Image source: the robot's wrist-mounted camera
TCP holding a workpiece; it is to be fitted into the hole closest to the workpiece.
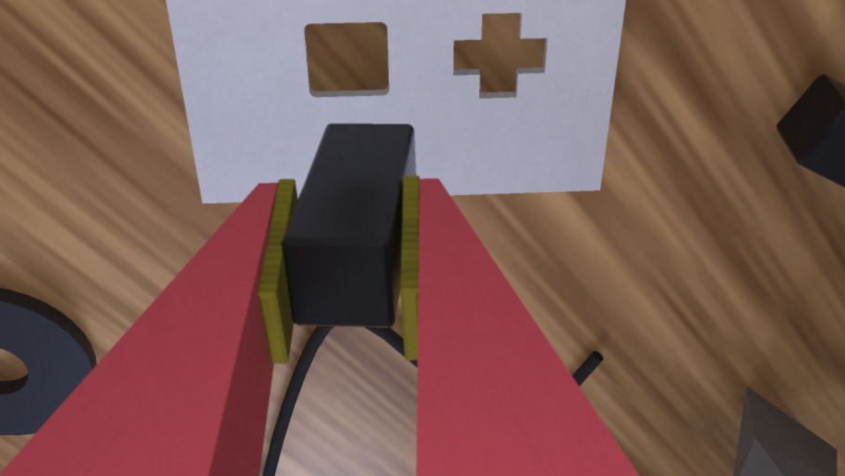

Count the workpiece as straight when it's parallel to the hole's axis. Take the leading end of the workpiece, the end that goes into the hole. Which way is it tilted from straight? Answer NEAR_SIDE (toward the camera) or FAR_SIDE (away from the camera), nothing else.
FAR_SIDE
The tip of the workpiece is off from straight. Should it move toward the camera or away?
toward
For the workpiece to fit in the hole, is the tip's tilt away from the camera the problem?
Yes
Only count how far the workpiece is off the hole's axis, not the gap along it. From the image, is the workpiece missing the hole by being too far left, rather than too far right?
No
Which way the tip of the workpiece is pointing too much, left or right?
It points too much to the right.
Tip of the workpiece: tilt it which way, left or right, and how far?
8° to the left
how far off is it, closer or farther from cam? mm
farther, 5.6 mm
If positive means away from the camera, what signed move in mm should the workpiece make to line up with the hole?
-5.6 mm
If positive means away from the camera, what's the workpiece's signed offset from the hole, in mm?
+5.6 mm
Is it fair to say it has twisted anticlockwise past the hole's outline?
Yes
